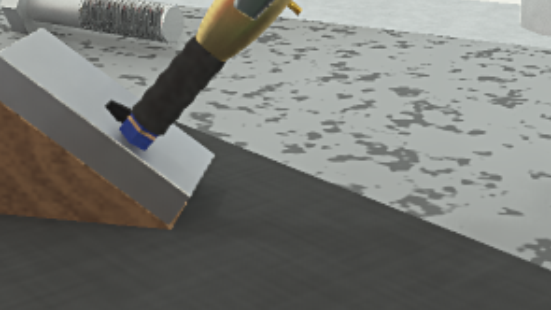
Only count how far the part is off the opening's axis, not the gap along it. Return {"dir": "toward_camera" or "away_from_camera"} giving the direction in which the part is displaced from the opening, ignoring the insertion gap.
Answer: {"dir": "toward_camera"}
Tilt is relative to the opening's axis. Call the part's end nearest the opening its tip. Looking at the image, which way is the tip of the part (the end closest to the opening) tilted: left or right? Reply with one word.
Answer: left
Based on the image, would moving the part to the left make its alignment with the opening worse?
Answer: No
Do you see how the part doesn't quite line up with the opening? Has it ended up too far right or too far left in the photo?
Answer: It's ended up too far right.
